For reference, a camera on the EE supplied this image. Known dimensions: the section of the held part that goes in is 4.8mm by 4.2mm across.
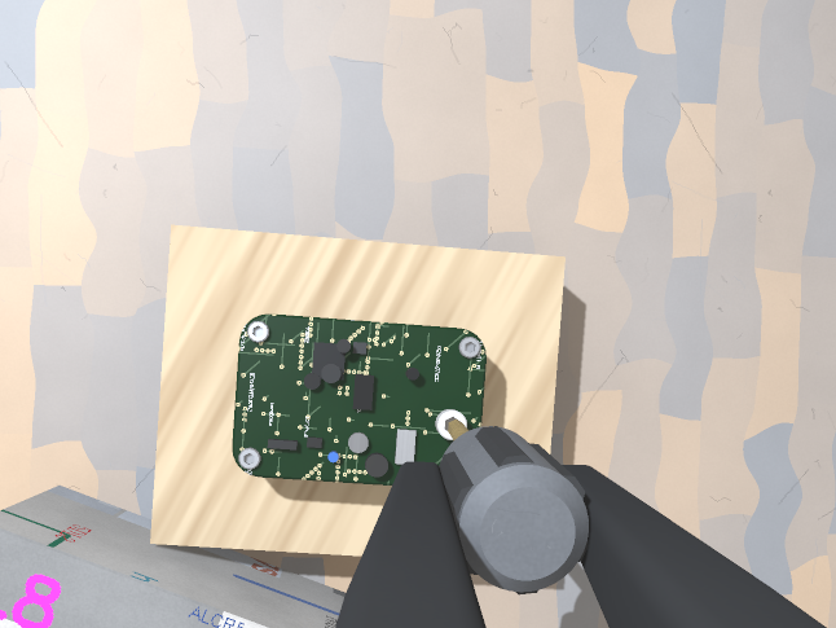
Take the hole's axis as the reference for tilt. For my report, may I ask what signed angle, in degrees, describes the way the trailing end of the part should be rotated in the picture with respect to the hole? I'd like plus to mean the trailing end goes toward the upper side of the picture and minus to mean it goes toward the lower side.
+5.0°
